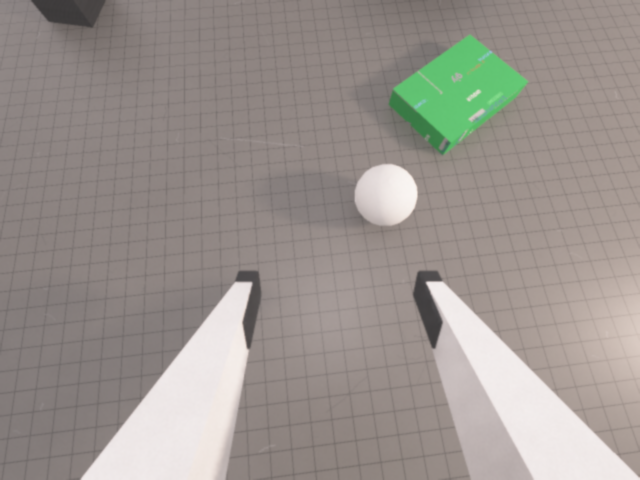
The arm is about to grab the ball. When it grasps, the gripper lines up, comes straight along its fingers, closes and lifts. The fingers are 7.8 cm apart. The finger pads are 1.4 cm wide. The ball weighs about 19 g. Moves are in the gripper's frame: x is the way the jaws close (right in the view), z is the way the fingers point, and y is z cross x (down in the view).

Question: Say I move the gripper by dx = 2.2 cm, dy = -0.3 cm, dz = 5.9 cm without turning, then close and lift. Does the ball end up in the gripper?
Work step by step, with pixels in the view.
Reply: Open fingertips: (306, 220) and (425, 220)
Their height above the table: 1.2 cm
Way in: clear.
The fingers overlap it by 1.2 cm from their tips.
They only catch its edge, so the first finger pushes it aside.
Answer: No
